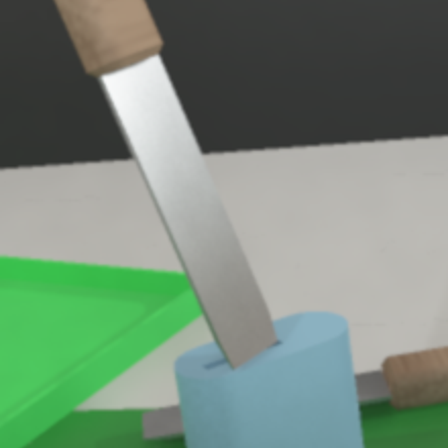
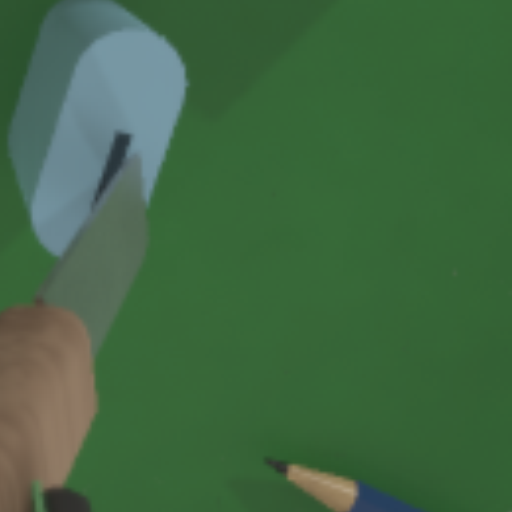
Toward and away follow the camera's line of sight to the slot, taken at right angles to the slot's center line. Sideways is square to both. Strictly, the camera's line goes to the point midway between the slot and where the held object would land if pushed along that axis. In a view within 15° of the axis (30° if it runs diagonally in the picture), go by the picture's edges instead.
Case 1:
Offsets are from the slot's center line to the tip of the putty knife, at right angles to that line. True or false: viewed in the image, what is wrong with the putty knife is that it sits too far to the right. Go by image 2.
True
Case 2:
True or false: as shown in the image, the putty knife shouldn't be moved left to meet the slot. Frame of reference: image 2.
False
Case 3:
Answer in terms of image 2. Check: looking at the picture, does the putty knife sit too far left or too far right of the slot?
Too far right
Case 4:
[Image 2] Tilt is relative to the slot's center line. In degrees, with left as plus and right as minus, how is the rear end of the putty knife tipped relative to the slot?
+18°
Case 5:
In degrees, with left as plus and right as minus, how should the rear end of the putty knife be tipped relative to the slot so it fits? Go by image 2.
-18°
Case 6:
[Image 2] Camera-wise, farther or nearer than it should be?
Farther
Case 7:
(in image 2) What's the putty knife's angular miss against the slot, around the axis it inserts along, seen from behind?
24 degrees counterclockwise
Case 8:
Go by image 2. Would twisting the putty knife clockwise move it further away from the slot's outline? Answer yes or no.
No
